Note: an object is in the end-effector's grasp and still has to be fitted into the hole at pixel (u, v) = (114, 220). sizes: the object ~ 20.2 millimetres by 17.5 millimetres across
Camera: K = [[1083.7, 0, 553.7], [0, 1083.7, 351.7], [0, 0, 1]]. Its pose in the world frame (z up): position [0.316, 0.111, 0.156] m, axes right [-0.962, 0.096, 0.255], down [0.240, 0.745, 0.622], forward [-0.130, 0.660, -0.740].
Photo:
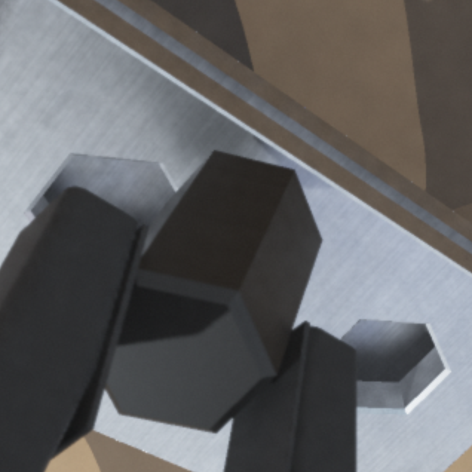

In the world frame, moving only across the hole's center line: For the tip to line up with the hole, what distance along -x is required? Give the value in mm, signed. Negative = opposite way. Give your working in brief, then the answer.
Move right ≈ -16.7 mm, along [-0.95, 0.31, 0.00]
Move farther from the camera ≈ 7.5 mm, along [0.31, 0.95, 0.00]
x: -16.7 × -0.95 + 7.5 × 0.31 = 18.2 mm
Final answer: -18.2

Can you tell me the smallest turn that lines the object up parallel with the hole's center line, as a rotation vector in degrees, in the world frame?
[-12, -11, 0]

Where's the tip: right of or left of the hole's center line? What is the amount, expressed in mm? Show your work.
Tip at (246, 218), hole at (114, 220)
Gap along the axis ≈ 10.2 mm
Pushed straight in, it lands at (243, 179)
Its miss has a component of 129.0 px right
Scale that way ≈ 7.73 px/mm
Offset = 129.0 / 7.73 = 16.7 mm
Final answer: 16.7 mm right

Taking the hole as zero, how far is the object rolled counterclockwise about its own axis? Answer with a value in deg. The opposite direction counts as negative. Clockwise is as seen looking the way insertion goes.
-2

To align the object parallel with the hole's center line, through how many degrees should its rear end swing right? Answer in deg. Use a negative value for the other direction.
14

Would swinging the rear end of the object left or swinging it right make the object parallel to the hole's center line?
Right

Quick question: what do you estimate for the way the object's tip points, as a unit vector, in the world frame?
[-0.18, 0.20, -0.96]

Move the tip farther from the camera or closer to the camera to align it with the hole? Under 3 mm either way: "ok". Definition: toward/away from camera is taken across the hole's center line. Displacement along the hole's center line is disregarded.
Farther

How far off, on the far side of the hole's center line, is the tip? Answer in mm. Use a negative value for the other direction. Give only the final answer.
-7.5

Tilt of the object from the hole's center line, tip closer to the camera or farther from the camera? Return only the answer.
Farther

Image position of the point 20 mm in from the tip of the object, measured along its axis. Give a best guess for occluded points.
(212, 285)

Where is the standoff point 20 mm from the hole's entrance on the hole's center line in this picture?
(107, 307)

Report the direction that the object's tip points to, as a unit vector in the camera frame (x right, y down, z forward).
[-0.05, -0.49, 0.87]

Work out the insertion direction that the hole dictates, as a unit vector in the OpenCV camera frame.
[-0.25, -0.62, 0.74]

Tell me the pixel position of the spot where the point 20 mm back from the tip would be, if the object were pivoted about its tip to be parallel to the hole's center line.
(254, 309)
